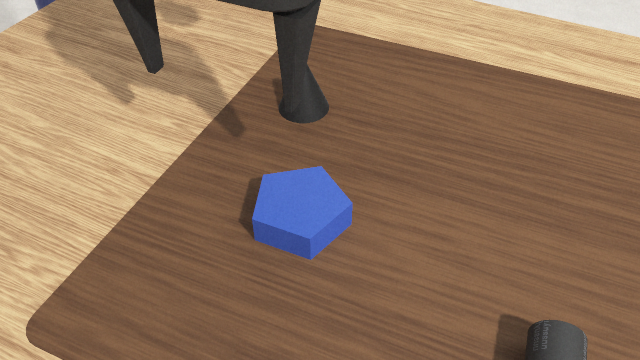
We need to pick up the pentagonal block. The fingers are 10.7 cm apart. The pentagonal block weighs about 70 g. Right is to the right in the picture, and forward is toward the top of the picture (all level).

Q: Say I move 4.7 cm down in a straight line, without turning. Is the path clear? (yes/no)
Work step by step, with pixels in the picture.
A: Path of the gripper's tip: (221, 87) to (229, 138)
Height above the table: 8.4 cm to 3.7 cm
Nothing is in the way.
Answer: yes
